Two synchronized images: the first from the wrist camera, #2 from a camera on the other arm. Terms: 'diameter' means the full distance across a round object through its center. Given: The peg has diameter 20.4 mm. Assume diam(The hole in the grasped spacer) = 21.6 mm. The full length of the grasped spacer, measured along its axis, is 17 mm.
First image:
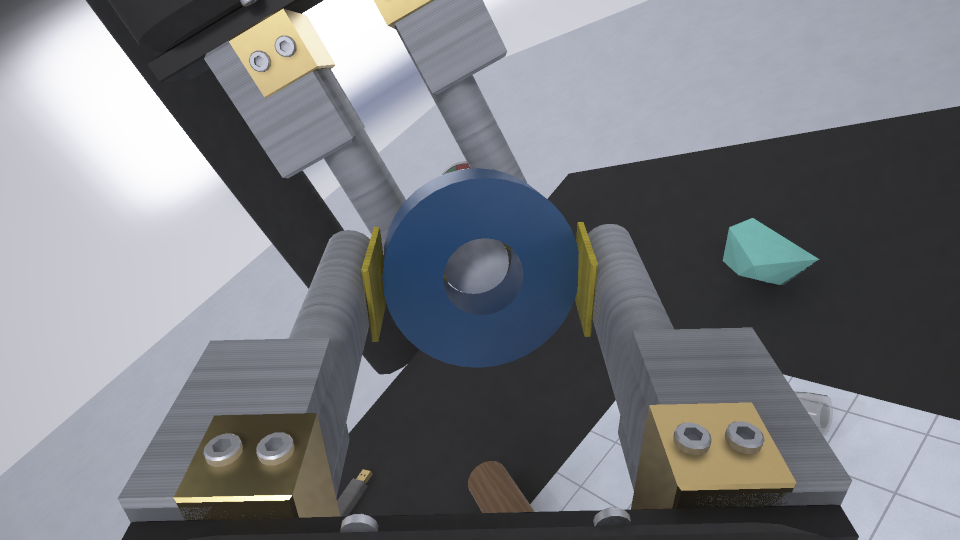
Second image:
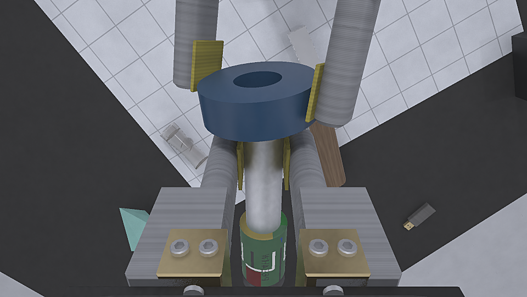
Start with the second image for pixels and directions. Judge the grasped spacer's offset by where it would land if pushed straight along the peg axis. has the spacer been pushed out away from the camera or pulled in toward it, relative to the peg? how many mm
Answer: pulled in toward the camera, 2.7 mm
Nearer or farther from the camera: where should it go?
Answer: farther
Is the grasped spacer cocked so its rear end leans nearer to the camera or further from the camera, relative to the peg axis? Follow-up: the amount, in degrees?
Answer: Further, 3°
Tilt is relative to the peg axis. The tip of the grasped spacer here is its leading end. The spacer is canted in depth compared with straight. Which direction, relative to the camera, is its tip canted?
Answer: Toward the camera
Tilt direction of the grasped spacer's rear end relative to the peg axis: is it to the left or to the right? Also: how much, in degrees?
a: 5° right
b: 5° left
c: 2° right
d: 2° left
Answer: b
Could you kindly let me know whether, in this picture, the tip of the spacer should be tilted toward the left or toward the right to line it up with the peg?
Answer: The tip should be tilted toward the left.
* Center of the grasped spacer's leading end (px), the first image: (475, 259)
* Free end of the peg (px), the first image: (475, 262)
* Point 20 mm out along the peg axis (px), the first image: (478, 285)
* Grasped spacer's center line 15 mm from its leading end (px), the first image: (482, 275)
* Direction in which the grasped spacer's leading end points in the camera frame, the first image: [-0.14, -0.31, 0.94]
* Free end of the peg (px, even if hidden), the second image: (263, 121)
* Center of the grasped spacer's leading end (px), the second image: (261, 113)
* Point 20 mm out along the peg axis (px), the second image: (263, 82)
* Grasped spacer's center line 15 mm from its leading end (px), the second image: (257, 82)
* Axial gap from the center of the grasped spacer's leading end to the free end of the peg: 5.6 mm
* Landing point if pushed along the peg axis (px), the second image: (261, 124)
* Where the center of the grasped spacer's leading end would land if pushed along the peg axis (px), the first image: (474, 253)
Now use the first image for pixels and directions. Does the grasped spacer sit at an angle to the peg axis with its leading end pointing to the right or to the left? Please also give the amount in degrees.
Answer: Left, 6°
